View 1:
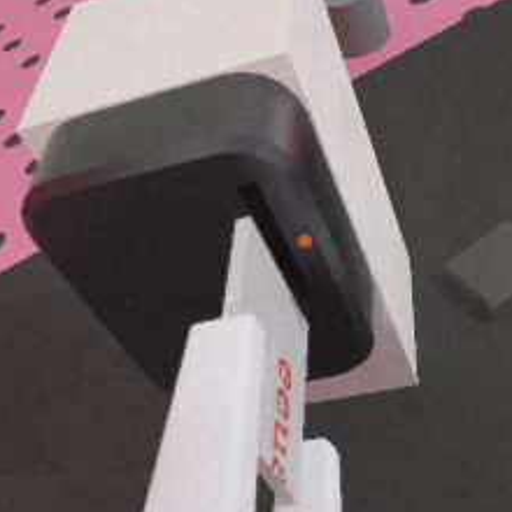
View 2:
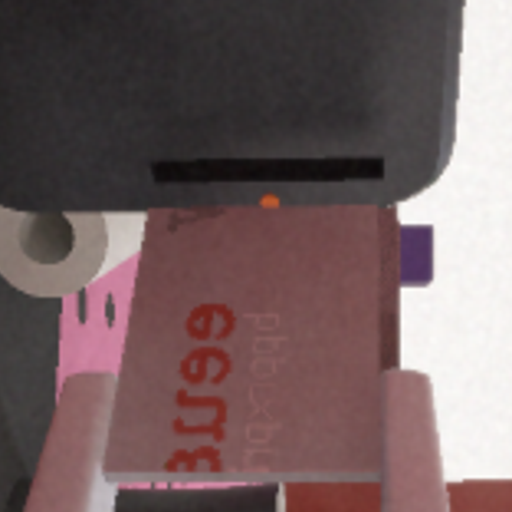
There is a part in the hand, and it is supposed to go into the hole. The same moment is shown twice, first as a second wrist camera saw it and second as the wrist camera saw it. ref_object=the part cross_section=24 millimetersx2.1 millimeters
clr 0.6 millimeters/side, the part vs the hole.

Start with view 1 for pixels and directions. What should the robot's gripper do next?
It's lined up and straight, so slide it straight in.

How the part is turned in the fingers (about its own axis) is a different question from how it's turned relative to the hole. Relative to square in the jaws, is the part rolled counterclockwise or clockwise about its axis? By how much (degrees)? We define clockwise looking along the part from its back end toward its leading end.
0.0°
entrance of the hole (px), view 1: (277, 246)
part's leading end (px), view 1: (274, 276)
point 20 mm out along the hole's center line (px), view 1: (268, 346)
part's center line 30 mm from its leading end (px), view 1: (259, 448)
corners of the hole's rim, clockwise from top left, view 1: (234, 186), (256, 181), (314, 297), (295, 301)
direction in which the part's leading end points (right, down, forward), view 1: [0.01, -0.79, 0.62]
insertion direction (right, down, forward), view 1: [0.01, -0.79, 0.62]
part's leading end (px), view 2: (263, 212)
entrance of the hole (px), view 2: (266, 170)
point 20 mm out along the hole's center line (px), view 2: (255, 312)
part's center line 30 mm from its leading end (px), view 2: (243, 457)
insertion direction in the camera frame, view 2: [0.01, -0.79, 0.62]
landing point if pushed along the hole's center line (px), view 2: (266, 170)
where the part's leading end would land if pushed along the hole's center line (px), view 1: (277, 246)
